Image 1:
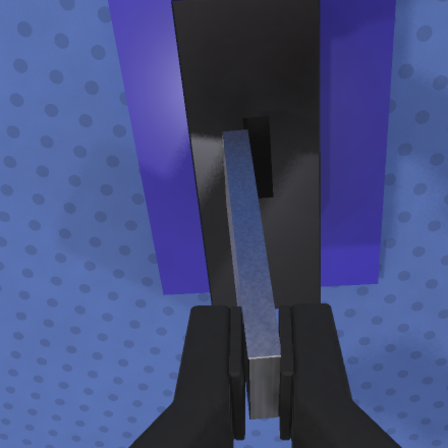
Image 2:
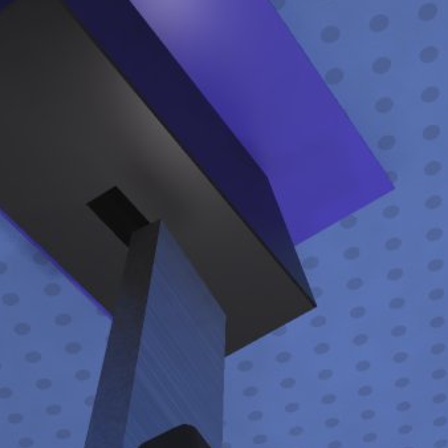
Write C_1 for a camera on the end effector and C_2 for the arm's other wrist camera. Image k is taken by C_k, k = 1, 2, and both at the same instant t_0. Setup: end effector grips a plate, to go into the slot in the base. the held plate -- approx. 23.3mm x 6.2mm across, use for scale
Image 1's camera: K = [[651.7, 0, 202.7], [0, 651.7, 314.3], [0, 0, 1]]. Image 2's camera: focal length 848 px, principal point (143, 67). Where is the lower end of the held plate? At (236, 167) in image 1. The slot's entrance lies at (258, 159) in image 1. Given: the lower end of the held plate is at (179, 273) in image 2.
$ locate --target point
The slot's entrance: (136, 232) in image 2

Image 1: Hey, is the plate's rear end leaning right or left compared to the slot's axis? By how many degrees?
right, 6°
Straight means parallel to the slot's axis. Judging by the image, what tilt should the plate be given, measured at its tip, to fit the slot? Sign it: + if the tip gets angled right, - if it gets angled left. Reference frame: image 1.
6°
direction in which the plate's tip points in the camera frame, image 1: [-0.05, -0.79, 0.61]
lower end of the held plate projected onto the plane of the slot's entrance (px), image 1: (237, 147)
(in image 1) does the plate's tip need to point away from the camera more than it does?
yes
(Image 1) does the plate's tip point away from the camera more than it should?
no
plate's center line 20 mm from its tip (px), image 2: (171, 345)
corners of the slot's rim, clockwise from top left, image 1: (242, 118), (269, 115), (273, 197), (249, 199)
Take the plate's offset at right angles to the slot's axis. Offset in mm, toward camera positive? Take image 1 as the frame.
3.3 mm
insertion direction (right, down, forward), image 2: [-0.11, -0.49, 0.86]
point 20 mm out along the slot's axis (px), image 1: (258, 194)
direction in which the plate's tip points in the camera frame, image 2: [0.11, -0.36, 0.93]
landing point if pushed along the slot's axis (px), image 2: (170, 230)
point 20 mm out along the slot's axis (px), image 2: (148, 308)
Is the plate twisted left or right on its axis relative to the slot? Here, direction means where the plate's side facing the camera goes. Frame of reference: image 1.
right
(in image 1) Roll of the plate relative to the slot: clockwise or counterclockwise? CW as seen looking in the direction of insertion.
clockwise
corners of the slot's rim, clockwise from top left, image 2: (85, 203), (115, 185), (184, 260), (156, 277)
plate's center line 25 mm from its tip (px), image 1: (245, 237)
